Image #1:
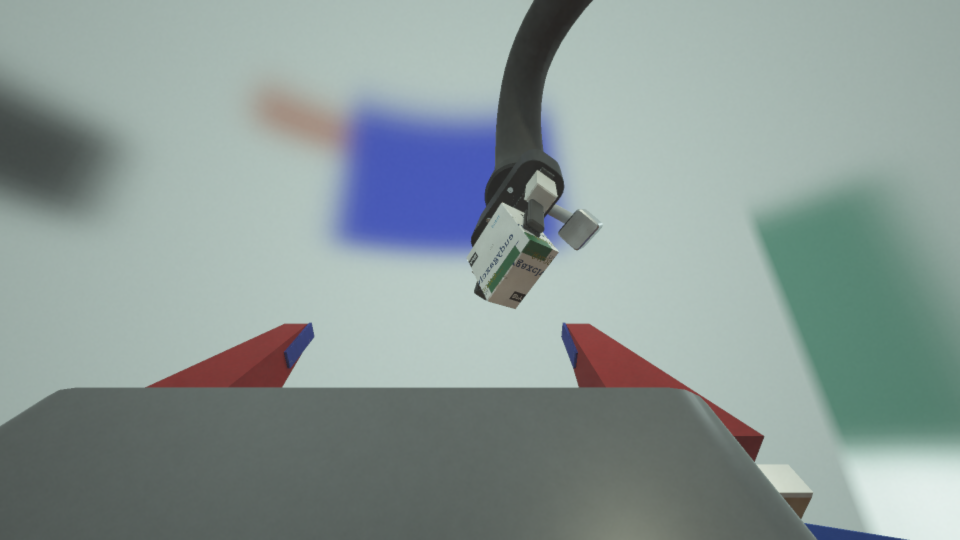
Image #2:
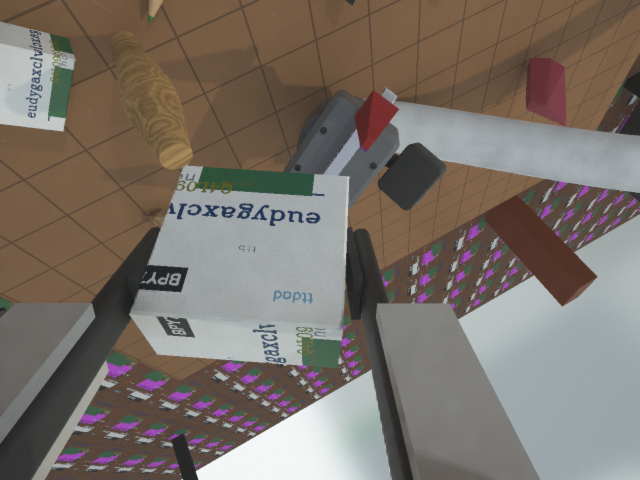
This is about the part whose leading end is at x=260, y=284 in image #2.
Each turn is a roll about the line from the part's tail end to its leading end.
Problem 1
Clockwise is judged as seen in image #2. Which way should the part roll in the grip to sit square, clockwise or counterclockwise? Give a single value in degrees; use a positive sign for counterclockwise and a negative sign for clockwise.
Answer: 5
